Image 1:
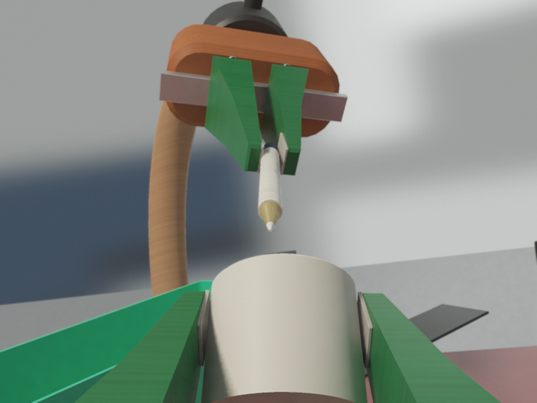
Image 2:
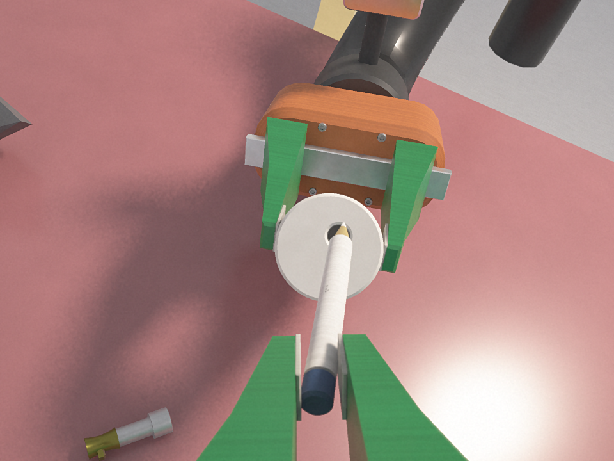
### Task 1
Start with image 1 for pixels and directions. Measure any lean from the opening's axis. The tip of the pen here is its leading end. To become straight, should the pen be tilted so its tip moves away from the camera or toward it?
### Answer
It should be tilted so its tip moves away from the camera.

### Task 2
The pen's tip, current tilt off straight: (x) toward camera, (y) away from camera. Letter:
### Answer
x

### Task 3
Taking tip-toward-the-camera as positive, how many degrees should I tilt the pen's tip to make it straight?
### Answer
-30.5 degrees

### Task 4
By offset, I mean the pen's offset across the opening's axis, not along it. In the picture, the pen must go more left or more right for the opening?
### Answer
More right

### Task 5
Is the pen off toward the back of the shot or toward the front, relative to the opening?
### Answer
Toward the front

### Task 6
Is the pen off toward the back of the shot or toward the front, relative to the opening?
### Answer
Toward the front

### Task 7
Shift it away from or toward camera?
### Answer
Away
